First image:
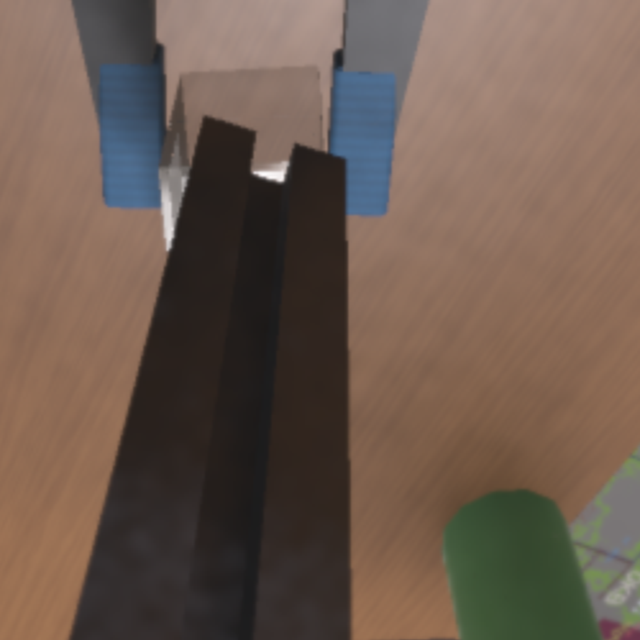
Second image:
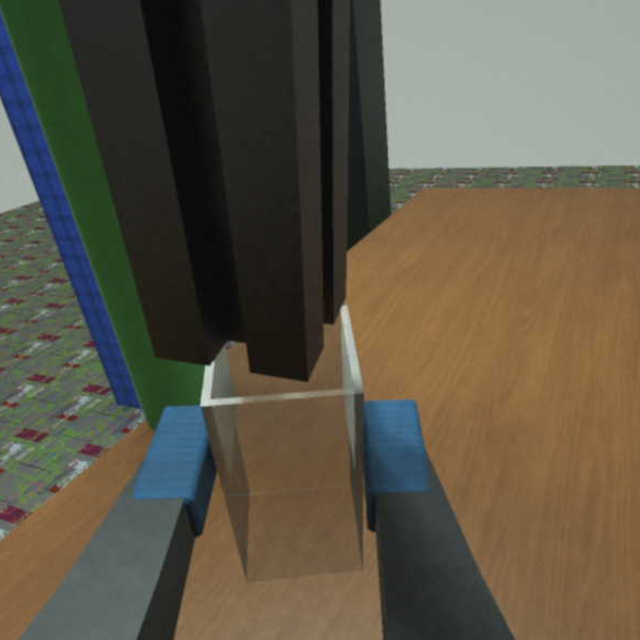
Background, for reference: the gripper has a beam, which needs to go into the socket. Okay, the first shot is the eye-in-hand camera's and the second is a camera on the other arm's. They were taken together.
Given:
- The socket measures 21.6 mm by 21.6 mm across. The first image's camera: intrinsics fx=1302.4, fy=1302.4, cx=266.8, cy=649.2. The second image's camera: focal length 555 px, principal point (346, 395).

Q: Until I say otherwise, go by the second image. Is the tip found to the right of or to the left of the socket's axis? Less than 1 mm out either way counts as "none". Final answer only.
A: Left
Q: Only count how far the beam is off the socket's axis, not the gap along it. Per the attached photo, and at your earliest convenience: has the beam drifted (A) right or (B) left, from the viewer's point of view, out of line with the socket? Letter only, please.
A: B
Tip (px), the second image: (257, 325)
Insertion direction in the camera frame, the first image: [0.02, -0.63, 0.78]
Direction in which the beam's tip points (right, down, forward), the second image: [-0.01, 0.75, 0.66]
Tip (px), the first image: (255, 207)
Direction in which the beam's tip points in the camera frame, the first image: [0.04, -0.63, 0.77]
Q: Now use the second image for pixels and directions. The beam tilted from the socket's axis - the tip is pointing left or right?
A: Left
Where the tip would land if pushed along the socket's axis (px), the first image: (257, 177)
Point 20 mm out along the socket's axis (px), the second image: (268, 236)
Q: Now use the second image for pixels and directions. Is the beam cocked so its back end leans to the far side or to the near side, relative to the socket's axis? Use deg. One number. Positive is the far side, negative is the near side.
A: 0
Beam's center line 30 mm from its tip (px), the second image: (229, 76)
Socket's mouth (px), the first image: (246, 245)
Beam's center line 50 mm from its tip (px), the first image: (232, 375)
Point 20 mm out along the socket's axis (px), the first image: (242, 300)
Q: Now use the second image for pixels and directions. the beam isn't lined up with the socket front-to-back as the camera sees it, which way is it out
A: forward, toward the camera
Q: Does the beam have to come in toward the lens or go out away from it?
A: out
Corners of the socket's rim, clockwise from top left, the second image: (219, 318), (340, 309), (354, 388), (210, 399)
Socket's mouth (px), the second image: (281, 350)
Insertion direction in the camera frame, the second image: [0.02, 0.74, 0.67]
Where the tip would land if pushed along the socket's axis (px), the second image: (267, 391)
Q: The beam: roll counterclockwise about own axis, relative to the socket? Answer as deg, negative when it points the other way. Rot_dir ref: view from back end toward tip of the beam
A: -19
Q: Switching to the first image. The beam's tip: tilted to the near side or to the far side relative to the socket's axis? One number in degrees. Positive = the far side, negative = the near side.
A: -1
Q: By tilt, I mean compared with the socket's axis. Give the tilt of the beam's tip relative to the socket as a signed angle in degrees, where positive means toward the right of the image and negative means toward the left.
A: +2°
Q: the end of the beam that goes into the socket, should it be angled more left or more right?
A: left
